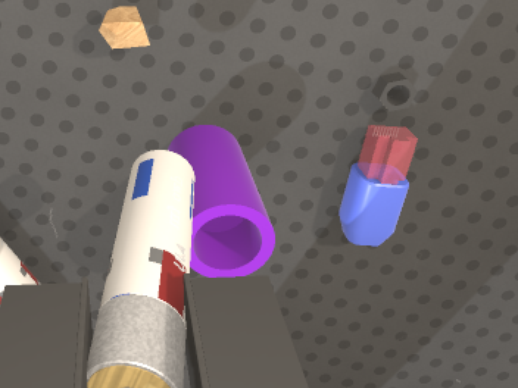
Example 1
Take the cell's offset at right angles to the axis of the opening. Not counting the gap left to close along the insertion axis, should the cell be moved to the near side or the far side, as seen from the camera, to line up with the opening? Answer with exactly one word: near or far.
far
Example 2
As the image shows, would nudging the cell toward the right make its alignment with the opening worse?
No
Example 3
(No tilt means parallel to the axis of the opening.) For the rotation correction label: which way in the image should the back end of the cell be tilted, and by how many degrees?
Right, 10°
